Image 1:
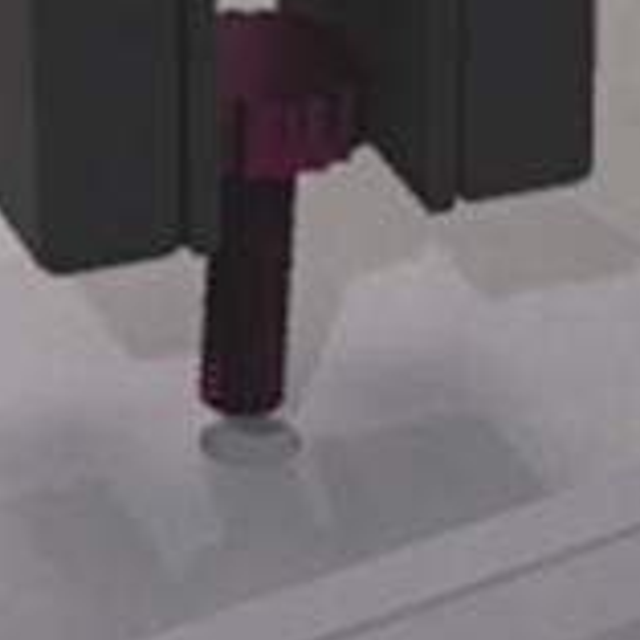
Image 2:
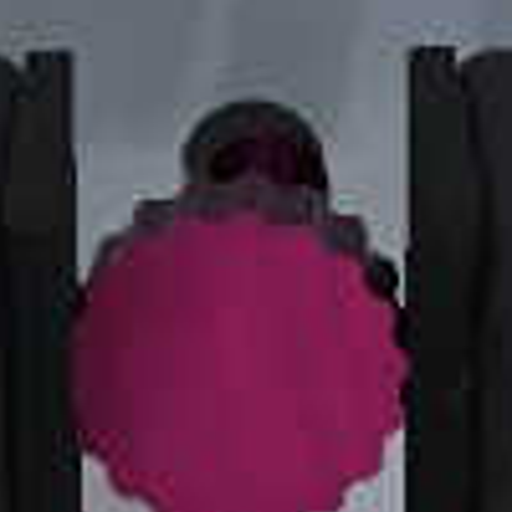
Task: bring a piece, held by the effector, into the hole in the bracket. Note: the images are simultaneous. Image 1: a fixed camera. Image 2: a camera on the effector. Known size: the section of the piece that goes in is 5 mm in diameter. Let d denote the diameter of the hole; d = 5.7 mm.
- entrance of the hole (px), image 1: (250, 441)
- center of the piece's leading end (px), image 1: (241, 398)
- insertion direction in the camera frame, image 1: [0.07, 0.91, 0.41]
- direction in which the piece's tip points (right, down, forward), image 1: [0.01, 0.92, 0.40]
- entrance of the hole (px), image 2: (252, 169)
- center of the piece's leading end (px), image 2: (267, 189)
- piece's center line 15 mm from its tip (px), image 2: (245, 317)
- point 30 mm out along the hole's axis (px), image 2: (256, 443)
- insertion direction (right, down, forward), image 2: [0.01, -0.37, 0.93]
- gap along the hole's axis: 3.0 mm
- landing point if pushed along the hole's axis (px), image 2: (267, 166)
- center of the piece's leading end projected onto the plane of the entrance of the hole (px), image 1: (241, 444)
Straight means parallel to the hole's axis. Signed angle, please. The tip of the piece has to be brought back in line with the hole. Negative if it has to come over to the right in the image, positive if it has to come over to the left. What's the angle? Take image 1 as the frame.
-3.3°
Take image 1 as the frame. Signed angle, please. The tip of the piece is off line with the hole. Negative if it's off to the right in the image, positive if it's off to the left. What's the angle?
3.3°
